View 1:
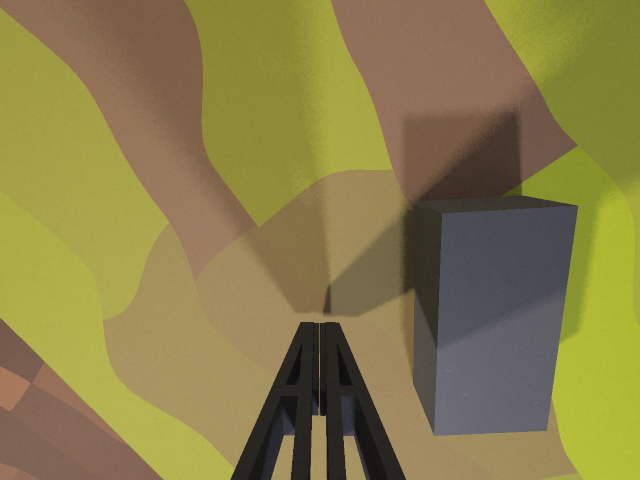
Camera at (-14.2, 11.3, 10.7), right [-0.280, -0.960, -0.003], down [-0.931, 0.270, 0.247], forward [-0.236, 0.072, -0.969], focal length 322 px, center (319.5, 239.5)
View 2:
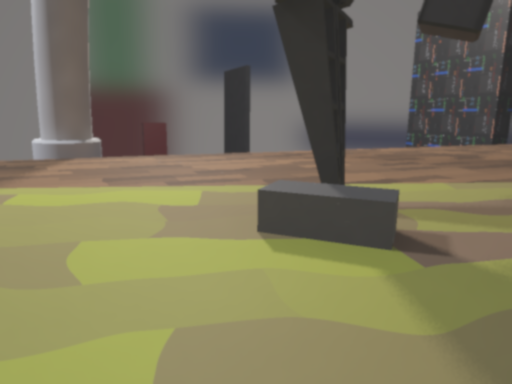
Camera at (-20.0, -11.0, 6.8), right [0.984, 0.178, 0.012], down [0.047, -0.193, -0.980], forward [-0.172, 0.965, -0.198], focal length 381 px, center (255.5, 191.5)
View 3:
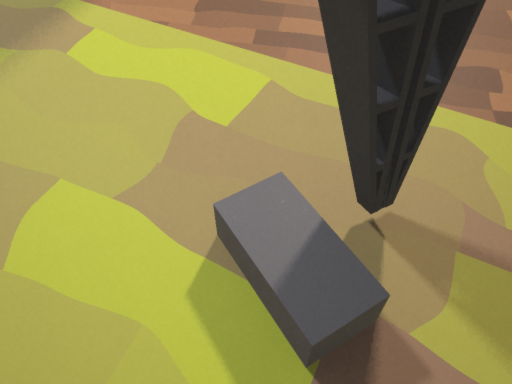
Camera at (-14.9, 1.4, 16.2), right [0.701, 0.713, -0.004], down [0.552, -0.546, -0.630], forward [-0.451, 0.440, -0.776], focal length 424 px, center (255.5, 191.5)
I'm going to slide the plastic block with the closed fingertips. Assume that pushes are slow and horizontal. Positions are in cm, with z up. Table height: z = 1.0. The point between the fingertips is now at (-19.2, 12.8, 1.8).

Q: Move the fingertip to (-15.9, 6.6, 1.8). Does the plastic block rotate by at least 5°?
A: Yes.
